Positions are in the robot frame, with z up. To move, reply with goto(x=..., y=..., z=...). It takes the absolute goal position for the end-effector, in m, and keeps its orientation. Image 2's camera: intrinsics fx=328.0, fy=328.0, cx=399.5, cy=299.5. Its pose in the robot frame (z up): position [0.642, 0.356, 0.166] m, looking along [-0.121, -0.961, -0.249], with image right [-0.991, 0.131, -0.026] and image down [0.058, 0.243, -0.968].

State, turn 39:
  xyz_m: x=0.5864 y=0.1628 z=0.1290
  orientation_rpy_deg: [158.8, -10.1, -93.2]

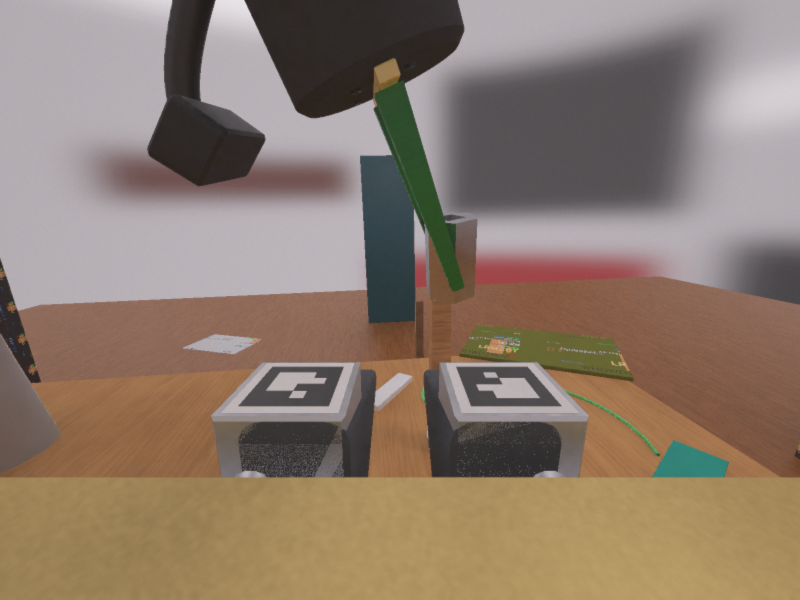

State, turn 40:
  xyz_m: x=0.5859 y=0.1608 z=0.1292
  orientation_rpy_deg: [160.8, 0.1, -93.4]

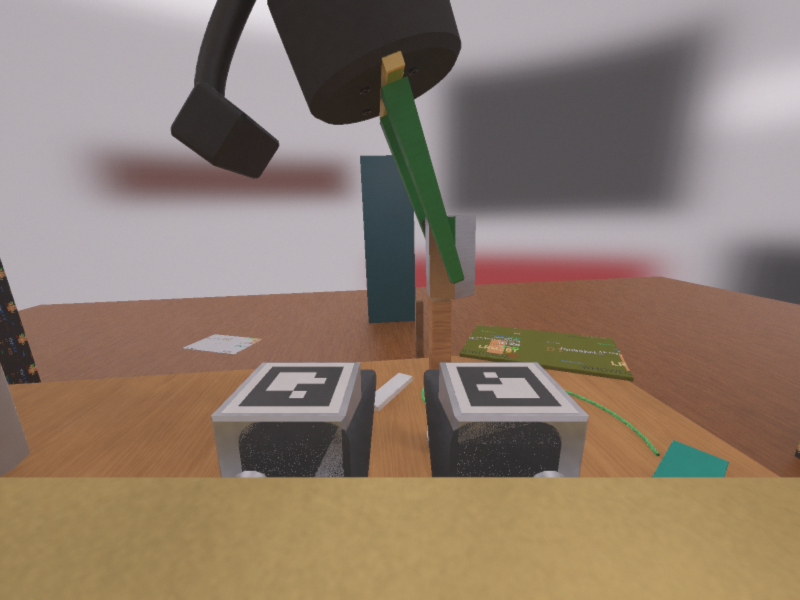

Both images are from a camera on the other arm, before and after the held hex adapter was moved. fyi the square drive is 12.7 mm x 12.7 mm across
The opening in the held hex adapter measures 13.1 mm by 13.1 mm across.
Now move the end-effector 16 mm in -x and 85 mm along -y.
goto(x=0.5699, y=0.0758, z=0.1292)
